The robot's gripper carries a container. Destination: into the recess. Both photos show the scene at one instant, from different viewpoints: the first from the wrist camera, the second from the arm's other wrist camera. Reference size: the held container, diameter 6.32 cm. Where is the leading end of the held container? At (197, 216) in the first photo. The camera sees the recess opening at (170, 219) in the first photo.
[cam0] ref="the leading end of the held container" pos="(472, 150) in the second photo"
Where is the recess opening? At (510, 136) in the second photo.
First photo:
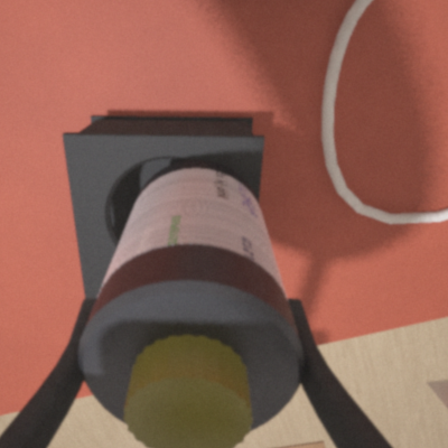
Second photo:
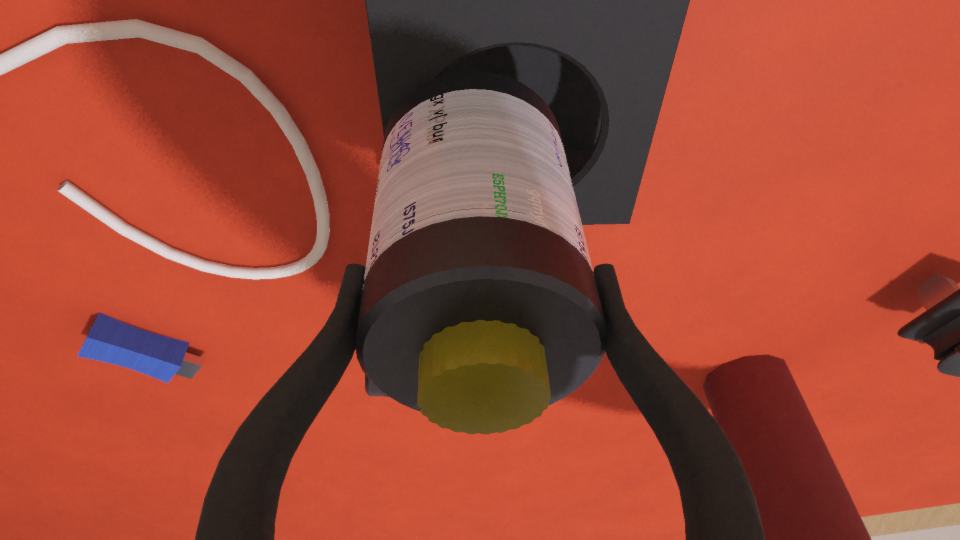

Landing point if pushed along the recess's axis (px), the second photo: (472, 145)

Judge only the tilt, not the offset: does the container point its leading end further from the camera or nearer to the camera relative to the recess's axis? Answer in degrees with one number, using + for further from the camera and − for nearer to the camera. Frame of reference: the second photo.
2

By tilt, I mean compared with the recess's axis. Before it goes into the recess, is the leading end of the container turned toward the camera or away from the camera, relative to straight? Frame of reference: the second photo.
away
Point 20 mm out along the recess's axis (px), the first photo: (166, 239)
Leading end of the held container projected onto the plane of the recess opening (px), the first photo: (197, 213)
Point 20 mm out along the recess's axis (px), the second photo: (515, 171)

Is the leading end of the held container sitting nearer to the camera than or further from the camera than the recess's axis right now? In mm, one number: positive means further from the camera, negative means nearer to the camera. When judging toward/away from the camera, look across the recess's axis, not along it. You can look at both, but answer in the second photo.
2.6

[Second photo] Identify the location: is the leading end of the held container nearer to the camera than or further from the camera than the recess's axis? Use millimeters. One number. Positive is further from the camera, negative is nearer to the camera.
2.6
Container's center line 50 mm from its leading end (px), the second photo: (477, 247)
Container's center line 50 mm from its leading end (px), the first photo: (194, 280)
